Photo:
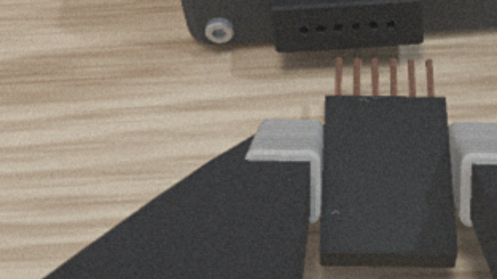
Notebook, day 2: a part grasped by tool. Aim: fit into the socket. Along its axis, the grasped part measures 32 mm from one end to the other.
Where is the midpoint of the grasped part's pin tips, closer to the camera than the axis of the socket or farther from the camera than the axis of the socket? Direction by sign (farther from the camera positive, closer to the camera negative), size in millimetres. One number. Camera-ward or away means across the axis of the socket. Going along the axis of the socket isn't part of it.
0.5
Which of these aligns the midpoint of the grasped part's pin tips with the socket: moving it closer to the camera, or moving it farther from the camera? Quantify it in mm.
Closer, 0.5 mm
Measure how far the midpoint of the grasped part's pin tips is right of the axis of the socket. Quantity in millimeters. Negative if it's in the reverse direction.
5.0
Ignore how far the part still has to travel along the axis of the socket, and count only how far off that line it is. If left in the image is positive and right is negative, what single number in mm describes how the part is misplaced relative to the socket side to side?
-5.0 mm
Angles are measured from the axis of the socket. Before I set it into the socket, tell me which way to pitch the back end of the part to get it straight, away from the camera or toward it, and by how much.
Toward the camera by 2°
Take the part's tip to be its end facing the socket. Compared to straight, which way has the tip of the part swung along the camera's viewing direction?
Toward the camera
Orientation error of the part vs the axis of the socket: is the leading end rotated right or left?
Right
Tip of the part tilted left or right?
Right
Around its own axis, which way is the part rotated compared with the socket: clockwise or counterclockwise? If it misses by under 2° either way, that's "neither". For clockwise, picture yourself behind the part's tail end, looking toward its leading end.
Clockwise
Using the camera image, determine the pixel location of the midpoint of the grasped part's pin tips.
[383, 60]
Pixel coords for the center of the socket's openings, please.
[347, 27]
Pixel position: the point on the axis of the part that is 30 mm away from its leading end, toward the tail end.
[387, 244]
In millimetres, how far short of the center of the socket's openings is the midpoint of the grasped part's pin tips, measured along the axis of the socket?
6.5 mm
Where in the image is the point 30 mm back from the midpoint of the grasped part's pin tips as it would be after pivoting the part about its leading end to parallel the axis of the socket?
[395, 240]
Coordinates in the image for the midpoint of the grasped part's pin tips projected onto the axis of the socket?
[348, 59]
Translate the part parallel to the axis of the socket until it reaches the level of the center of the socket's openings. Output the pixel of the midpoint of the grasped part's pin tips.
[381, 28]
